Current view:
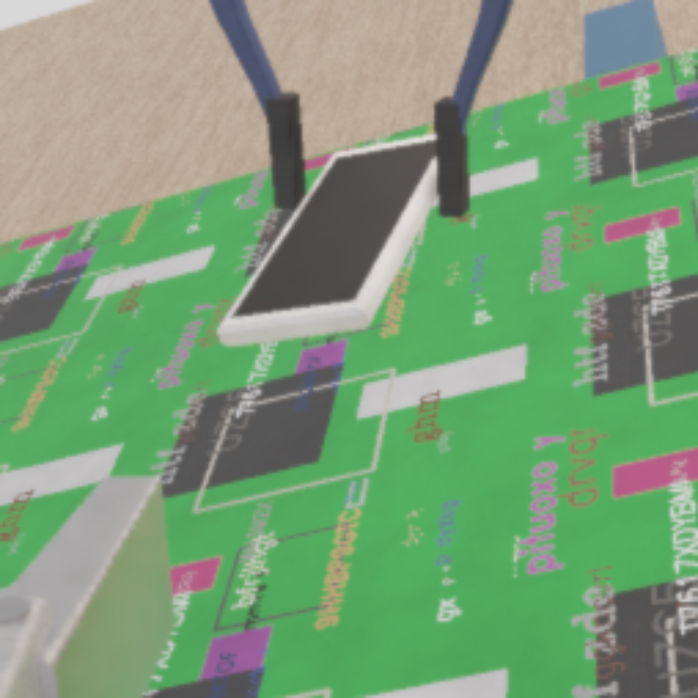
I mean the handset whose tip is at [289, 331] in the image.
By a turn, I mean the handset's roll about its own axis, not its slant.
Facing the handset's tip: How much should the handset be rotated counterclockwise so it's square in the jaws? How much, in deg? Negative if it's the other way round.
-13
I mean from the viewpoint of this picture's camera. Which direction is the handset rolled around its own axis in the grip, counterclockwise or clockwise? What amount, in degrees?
Counterclockwise, 13°
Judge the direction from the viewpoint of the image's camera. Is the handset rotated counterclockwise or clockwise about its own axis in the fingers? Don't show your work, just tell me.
Counterclockwise
